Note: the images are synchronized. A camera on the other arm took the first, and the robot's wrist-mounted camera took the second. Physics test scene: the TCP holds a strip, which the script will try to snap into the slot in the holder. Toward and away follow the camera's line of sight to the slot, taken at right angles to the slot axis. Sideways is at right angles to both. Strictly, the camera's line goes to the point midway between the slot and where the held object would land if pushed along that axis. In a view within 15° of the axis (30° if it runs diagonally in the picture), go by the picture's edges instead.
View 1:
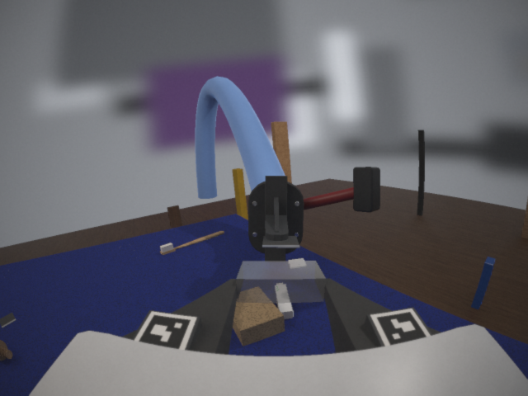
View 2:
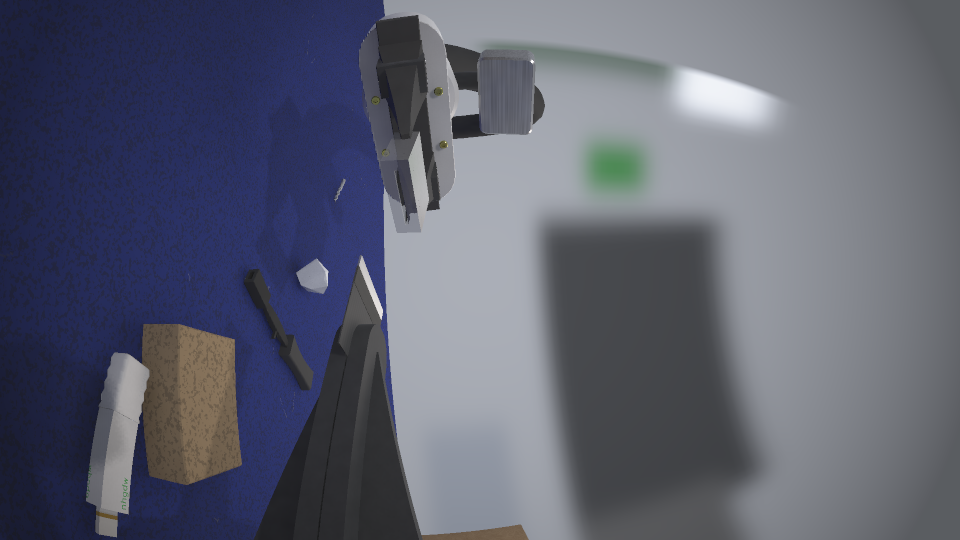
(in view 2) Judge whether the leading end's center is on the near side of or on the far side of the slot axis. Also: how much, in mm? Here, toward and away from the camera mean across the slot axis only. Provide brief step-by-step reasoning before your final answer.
View 2: leading end at (372, 285), slot at (401, 199)
View 1: leading end at (281, 247), slot at (279, 271)
Let g be the gap along the axis, d the offset away from view 2's camera, and s the offset to the right in view 2
s ≈ -0.9 mm
In view 2 it looks 27.7 mm out along the axis: 0.63 g + 0.78 d = 27.7
In view 1 it looks 2.7 mm across the axis (right is positive): -0.94 d - 0.33 s = 2.7
Solving: g = 47.1 mm, d = -2.6 mm
Answer: 2.6 mm to the near side
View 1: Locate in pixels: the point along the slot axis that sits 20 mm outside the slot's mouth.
(278, 259)
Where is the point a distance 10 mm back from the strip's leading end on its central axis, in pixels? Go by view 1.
(280, 243)
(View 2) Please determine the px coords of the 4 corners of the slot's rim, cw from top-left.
(394, 171), (397, 171), (408, 224), (405, 224)
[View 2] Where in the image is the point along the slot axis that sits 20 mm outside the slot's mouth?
(391, 232)
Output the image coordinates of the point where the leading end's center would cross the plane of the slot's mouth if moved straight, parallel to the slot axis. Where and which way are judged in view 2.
(401, 193)
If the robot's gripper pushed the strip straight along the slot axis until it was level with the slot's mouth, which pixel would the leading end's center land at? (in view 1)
(284, 270)
